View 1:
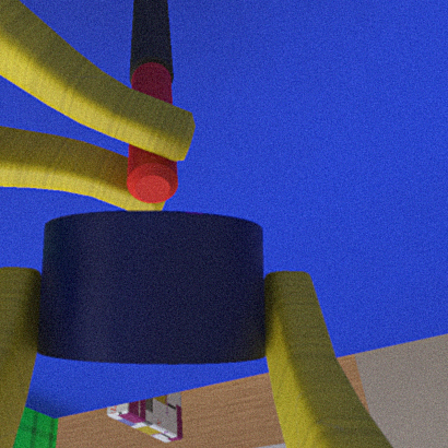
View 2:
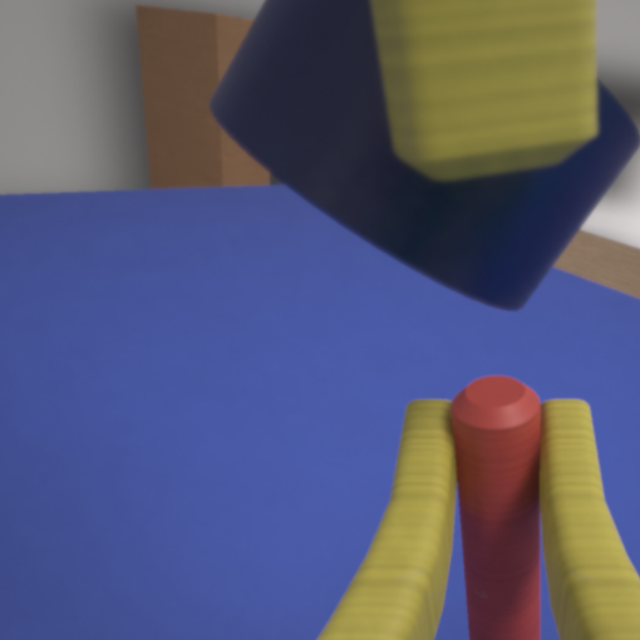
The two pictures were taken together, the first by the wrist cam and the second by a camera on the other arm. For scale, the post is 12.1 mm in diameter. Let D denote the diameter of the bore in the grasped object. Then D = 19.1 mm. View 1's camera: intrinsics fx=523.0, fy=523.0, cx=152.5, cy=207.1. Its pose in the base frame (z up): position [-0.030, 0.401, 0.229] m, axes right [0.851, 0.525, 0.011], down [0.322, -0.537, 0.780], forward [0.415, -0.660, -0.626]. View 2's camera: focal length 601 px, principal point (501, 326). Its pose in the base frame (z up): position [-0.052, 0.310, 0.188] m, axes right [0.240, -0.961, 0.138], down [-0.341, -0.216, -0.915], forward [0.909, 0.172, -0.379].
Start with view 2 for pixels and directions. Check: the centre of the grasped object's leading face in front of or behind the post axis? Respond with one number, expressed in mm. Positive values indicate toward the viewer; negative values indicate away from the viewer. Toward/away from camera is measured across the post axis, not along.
2.3
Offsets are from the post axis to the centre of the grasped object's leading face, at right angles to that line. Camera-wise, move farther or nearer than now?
Farther
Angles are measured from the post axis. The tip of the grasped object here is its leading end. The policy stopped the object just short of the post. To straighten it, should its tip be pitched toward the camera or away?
Its tip should be pitched away from the camera.
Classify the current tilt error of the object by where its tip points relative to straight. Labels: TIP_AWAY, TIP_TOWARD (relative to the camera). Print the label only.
TIP_TOWARD
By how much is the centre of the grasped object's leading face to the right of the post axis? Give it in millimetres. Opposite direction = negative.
-12.1
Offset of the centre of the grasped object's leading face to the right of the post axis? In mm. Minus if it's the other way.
-12.1
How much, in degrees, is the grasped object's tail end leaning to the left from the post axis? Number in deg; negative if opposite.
-37.8
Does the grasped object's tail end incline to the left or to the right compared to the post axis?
right
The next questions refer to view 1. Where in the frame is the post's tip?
(152, 189)
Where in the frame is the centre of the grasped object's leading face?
(153, 228)
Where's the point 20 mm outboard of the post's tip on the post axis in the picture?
(153, 251)
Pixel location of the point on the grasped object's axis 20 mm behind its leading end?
(151, 344)
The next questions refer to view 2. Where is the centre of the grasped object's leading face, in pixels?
(381, 208)
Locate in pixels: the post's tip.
(495, 390)
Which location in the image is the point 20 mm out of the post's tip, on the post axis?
(489, 249)
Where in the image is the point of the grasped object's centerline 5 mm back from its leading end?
(405, 170)
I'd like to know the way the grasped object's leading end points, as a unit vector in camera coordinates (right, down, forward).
[-0.58, 0.79, 0.20]
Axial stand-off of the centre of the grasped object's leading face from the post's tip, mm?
26.3 mm
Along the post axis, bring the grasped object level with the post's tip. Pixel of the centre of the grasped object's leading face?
(404, 408)
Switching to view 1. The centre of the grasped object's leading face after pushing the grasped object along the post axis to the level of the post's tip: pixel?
(152, 145)
